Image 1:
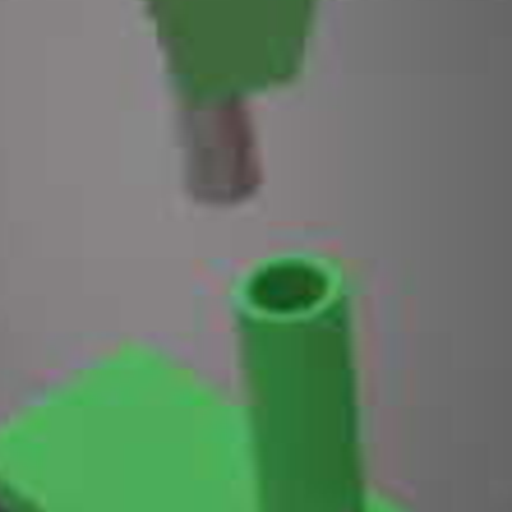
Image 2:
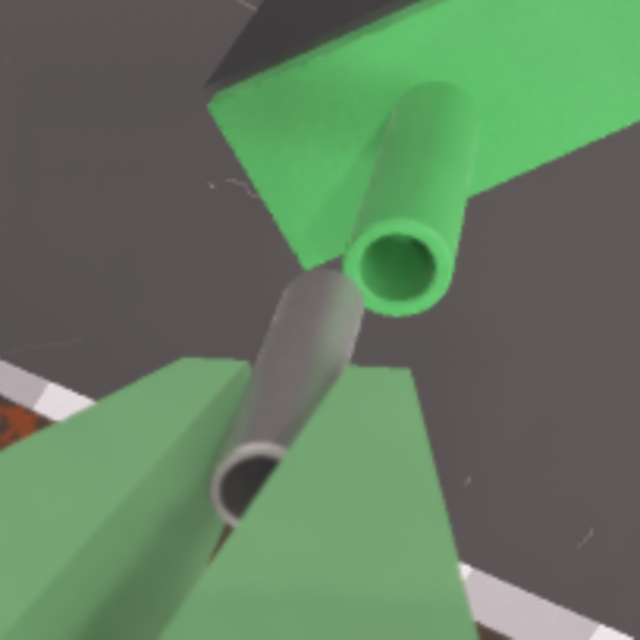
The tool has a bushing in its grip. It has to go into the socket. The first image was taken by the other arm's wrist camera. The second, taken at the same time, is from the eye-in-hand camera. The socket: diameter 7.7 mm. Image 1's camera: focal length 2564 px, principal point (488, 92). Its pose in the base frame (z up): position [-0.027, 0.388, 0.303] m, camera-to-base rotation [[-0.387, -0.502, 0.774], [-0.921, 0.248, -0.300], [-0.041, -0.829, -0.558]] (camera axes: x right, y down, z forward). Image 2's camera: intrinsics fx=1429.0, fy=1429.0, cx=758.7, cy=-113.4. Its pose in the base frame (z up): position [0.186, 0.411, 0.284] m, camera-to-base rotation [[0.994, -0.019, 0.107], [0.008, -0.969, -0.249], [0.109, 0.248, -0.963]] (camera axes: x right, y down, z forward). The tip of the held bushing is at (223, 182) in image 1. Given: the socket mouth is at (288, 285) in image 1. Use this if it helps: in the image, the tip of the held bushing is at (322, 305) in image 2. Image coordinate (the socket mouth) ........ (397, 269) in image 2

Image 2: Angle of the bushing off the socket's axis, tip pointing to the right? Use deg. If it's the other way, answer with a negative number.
0

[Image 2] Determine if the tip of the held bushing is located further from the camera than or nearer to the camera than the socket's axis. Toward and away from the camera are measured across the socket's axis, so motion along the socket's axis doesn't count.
nearer

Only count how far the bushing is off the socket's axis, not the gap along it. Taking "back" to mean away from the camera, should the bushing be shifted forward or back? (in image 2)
back

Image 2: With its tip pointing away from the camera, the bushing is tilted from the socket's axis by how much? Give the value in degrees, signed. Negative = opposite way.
+2

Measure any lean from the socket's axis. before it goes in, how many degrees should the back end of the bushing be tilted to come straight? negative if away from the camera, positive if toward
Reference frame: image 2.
-2°
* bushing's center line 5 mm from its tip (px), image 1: (216, 137)
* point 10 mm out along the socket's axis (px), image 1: (279, 202)
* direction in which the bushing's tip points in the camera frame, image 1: [0.08, 0.83, 0.55]
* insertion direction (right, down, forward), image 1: [0.04, 0.83, 0.56]
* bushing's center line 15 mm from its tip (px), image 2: (290, 399)
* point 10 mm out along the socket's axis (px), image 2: (382, 322)
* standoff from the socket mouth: 16.9 mm
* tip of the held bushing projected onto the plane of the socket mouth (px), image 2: (353, 217)
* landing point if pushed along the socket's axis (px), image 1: (241, 326)
